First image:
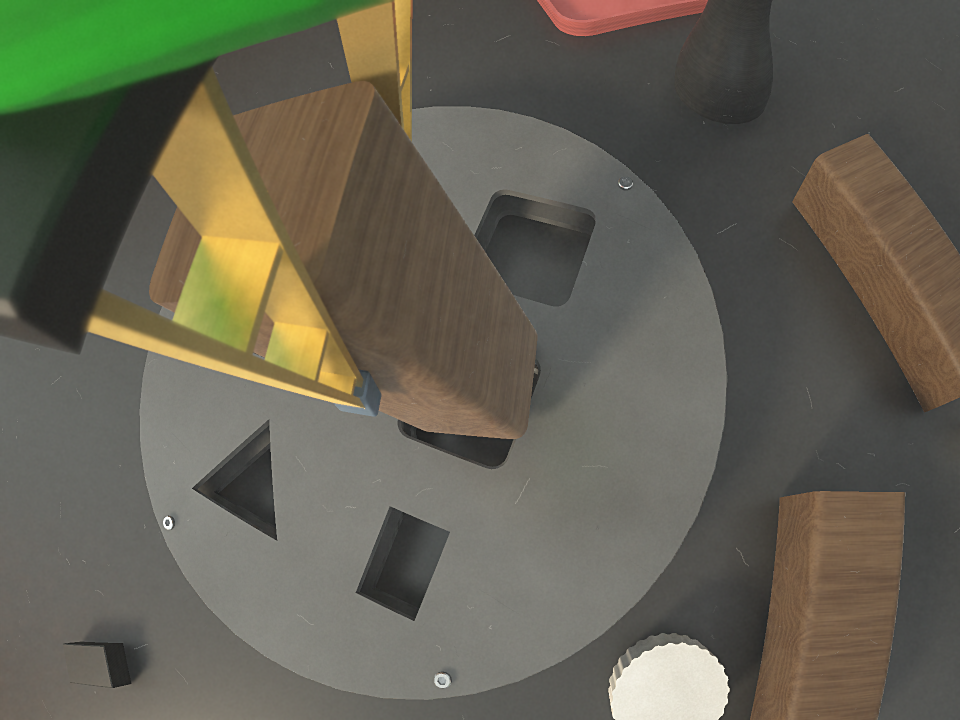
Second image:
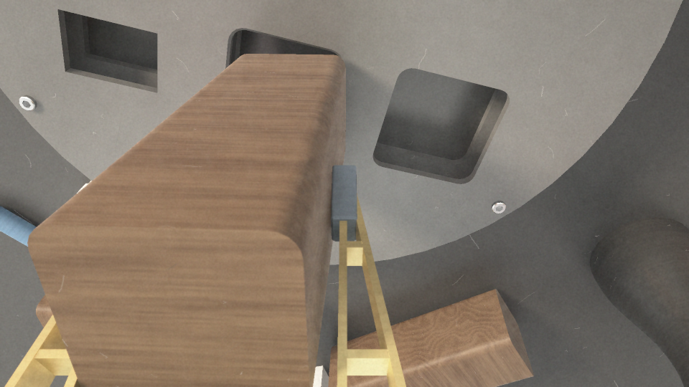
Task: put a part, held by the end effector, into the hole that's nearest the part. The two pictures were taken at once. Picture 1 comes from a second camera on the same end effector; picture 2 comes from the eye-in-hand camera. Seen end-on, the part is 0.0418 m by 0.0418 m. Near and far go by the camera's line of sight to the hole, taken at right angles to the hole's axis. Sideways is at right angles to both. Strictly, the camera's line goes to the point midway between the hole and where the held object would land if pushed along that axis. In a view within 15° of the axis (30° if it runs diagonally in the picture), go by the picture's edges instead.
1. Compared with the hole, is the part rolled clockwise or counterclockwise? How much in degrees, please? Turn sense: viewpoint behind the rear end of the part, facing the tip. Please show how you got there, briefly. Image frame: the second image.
Across its tip, its midline runs from (240, 107) to (345, 109)
Matched to the hole, that would run from (240, 95) to (344, 121)
So it's rolled about 14° counterclockwise
=> Counterclockwise, 14°
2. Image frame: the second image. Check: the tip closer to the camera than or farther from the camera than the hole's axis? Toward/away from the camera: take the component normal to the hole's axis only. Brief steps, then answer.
The second image: tip at (293, 108), hole at (280, 93)
The first image: tip at (476, 378), hole at (468, 396)
Let g be the gap along the axis, d the offset away from the second image's camera, and s the offset to the right in the second image
s ≈ 6.6 mm
In the second image it looks 3.5 mm out along the axis: 0.44 g + 0.9 d - 0.03 s = 3.5
In the first image it looks 2.9 mm out along the axis: 0.31 g - 0.89 d + 0.35 s = 2.9
Solving: g = 5.7 mm, d = 1.3 mm
=> Farther
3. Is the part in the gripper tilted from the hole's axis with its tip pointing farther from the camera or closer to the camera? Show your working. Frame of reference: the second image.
If it were straight, the part would be seen about 27° from end-on
It's seen about 20° from end-on
Its rear end leans 27 - 20 = 7° closer to the camera, so its tip points farther from the camera
=> Farther
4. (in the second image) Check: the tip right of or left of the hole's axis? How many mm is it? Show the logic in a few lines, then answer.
Tip at (293, 108), hole at (280, 93)
Gap along the axis ≈ 5.8 mm
Pushed straight in, it lands at (294, 101)
Its miss has a component of 16.5 px right
Scale that way ≈ 2.52 px/mm
Offset = 16.5 / 2.52 = 6.5 mm
=> Right, 6.5 mm
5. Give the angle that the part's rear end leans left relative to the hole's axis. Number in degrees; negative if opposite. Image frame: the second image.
3
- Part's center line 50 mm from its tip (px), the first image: (419, 331)
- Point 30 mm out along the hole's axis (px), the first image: (449, 374)
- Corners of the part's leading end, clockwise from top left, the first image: (433, 323), (538, 325), (526, 440), (415, 430)
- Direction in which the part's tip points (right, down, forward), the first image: [0.31, 0.31, 0.90]
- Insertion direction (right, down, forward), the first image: [0.17, 0.32, 0.93]
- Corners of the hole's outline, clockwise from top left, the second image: (231, 27), (344, 55), (321, 149), (222, 127)
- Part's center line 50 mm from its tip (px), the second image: (268, 158)
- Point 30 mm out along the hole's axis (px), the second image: (267, 128)
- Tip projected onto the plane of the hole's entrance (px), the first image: (479, 382)
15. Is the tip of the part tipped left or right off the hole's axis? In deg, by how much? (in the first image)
Right, 8°
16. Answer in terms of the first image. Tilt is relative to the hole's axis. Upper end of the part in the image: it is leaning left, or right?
left
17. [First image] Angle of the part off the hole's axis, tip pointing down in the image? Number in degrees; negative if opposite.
0
